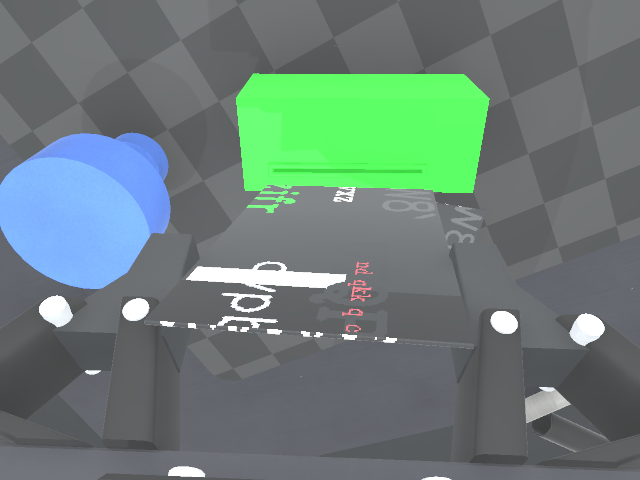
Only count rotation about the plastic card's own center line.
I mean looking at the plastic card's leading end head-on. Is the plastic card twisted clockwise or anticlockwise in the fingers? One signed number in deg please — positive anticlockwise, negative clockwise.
-2

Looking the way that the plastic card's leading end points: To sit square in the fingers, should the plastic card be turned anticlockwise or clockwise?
Clockwise

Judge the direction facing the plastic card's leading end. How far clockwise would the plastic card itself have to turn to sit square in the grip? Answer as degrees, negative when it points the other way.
-2

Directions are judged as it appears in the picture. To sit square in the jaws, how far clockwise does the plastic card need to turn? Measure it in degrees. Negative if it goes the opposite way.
+2
